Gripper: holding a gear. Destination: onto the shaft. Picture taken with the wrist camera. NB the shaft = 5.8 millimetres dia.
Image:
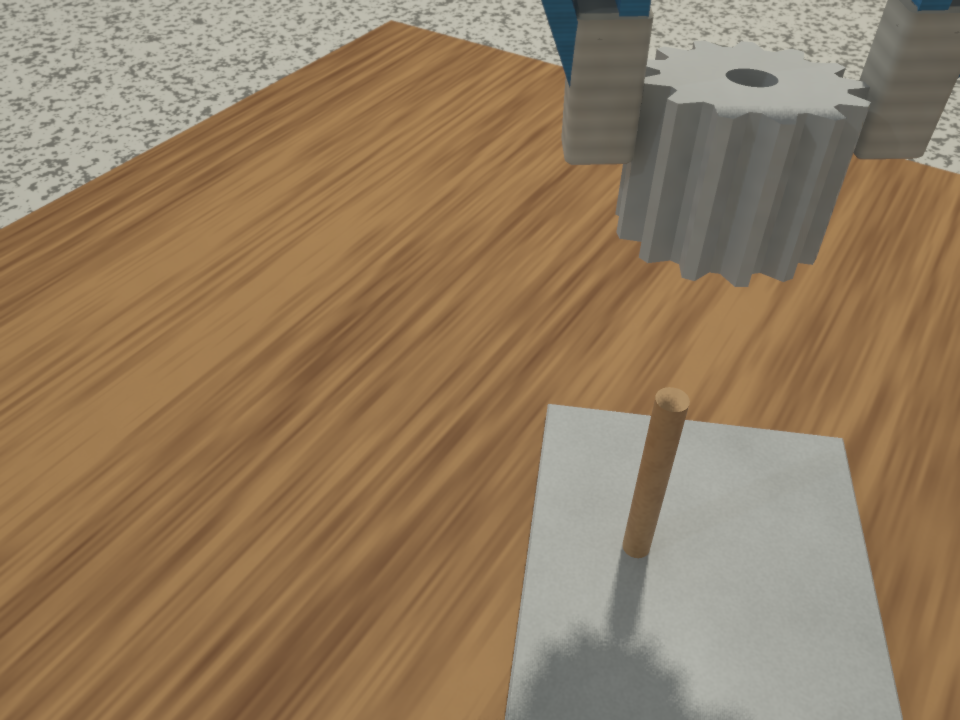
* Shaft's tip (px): (672, 399)
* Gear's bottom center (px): (714, 230)
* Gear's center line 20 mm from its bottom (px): (749, 89)
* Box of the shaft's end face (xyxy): [655, 387, 689, 412]
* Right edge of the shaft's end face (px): (689, 403)
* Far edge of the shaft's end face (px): (675, 387)
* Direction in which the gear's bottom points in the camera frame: [-0.02, 0.77, 0.64]
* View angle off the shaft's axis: 44 deg
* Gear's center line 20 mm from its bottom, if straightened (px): (747, 94)
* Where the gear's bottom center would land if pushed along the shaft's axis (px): (672, 399)
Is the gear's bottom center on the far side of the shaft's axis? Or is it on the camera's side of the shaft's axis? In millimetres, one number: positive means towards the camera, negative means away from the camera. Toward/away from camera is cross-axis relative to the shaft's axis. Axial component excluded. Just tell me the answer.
0.0
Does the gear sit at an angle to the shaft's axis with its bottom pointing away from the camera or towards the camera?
Towards
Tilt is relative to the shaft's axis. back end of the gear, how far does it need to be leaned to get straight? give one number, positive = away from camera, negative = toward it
-5°
